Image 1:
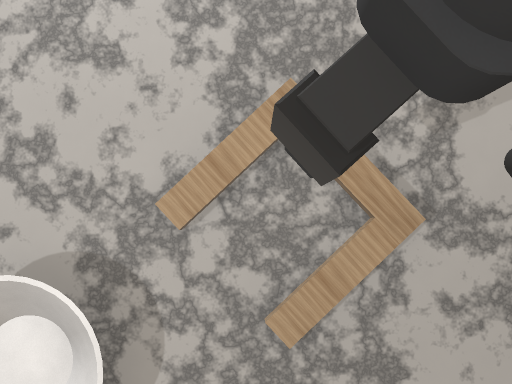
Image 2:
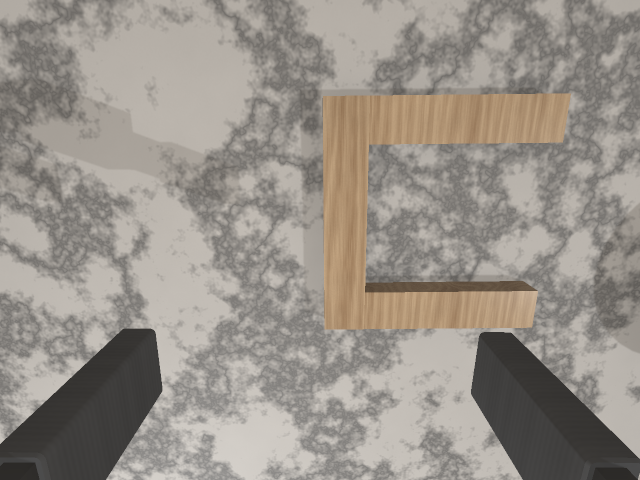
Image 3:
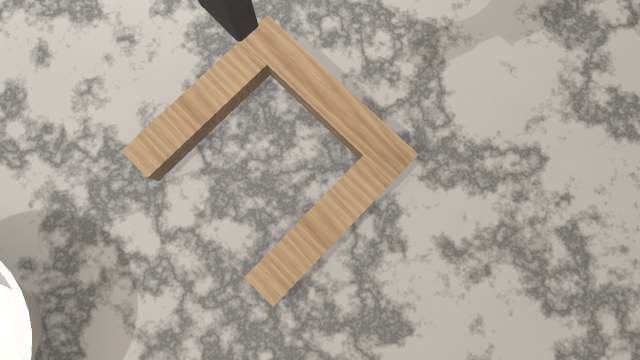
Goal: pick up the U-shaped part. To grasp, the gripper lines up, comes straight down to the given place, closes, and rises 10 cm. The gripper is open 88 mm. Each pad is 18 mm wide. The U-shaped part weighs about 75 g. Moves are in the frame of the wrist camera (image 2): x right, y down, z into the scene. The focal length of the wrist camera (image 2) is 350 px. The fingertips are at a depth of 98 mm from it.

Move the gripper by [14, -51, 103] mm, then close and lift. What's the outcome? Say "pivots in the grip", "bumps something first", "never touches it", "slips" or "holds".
holds

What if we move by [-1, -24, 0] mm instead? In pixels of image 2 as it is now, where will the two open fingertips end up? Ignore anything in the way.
[157, 276] and [471, 280]

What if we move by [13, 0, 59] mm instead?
[249, 314] and [445, 316]

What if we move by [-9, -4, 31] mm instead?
[174, 322] and [412, 324]

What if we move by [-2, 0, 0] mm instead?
[153, 361] and [467, 364]

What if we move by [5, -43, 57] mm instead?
[229, 219] and [427, 221]
